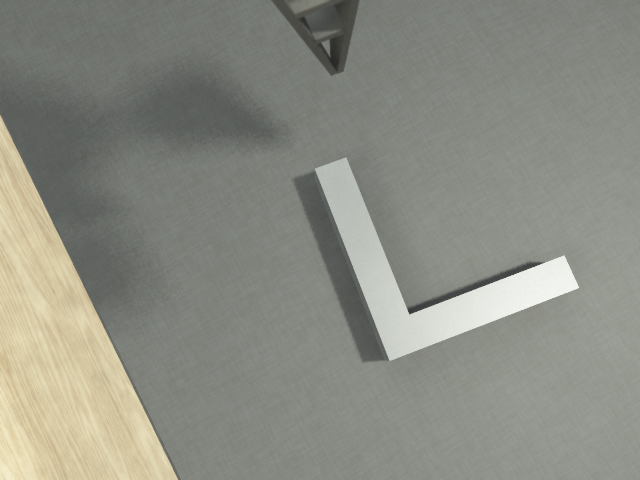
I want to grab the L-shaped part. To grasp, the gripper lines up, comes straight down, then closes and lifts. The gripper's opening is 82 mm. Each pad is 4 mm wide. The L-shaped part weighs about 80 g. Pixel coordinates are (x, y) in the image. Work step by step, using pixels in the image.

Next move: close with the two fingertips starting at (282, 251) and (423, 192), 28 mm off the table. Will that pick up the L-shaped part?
Way in: clear.
Between the pads: nothing. They close 3 mm short of it.
Answer: No.
